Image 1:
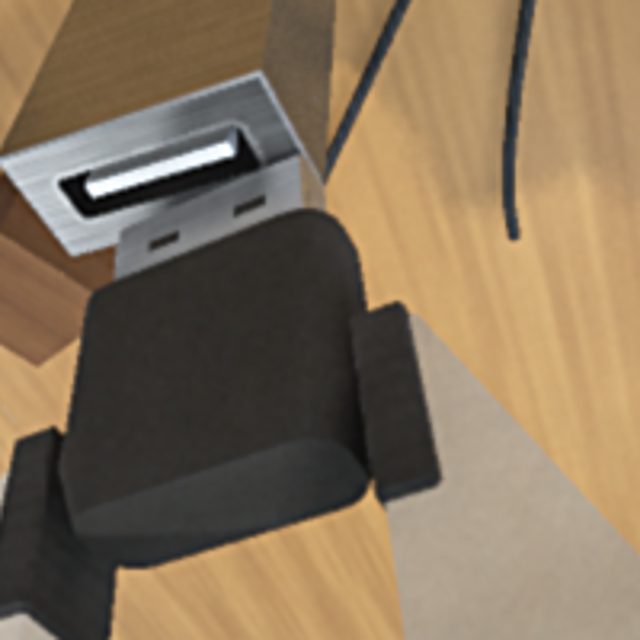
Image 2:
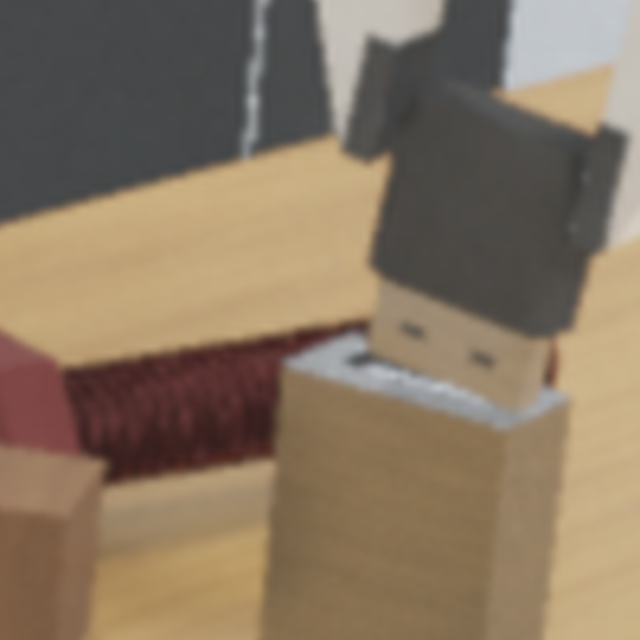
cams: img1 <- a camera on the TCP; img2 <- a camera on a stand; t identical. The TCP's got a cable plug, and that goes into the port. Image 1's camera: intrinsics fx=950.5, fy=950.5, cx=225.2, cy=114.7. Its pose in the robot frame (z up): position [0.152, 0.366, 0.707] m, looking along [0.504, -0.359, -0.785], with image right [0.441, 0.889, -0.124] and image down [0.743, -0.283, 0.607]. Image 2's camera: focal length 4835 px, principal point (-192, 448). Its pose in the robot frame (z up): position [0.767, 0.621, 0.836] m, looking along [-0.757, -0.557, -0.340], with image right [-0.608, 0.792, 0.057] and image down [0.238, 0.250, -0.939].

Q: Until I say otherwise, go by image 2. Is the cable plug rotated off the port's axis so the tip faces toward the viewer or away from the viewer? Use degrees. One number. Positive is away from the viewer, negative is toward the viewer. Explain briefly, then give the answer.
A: If it were straight, the cable plug would be seen about 72° from end-on
It's seen about 68° from end-on
Its rear end leans 72 - 68 = 4° toward the viewer, so its tip points away from the viewer
Final answer: 4
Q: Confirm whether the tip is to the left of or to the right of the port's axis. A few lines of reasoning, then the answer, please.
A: Tip at (450, 376), port at (427, 378)
Gap along the axis ≈ 3.1 mm
Pushed straight in, it lands at (447, 398)
Its miss has a component of 21.9 px to the right
Scale that way ≈ 7.38 px/mm
Offset = 21.9 / 7.38 = 3.0 mm
Final answer: right
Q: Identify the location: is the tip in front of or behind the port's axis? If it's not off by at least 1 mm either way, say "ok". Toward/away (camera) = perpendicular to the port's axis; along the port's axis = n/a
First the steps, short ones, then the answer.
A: Image 2: tip at (450, 376), port at (427, 378)
Image 1: tip at (220, 210), port at (156, 174)
Let g be the gap along the axis, d the offset away from image 2's camera, and s the offset to the right in image 2
s ≈ 3.0 mm
In image 2 it looks 0.5 mm out along the axis: 0.95 g + 0.32 d = 0.5
In image 1 it looks 8.2 mm across the axis (right is positive): -0.93 d + 0.36 s = 8.2
Solving: g = 3.1 mm, d = -7.7 mm
Final answer: in front
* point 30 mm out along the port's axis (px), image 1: (98, 385)
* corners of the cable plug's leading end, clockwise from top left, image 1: (116, 229), (302, 151), (327, 191), (145, 265)
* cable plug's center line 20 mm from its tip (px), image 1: (219, 341)
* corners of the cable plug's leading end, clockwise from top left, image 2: (361, 350), (384, 339), (538, 403), (516, 415)
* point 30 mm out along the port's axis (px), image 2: (450, 168)
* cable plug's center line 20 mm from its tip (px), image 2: (482, 242)
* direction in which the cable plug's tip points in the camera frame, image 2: [-0.16, 0.89, 0.42]
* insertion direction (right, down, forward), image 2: [-0.06, 0.94, 0.34]
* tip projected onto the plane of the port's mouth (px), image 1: (223, 192)
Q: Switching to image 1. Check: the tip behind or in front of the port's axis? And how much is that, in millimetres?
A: 0.4 mm behind
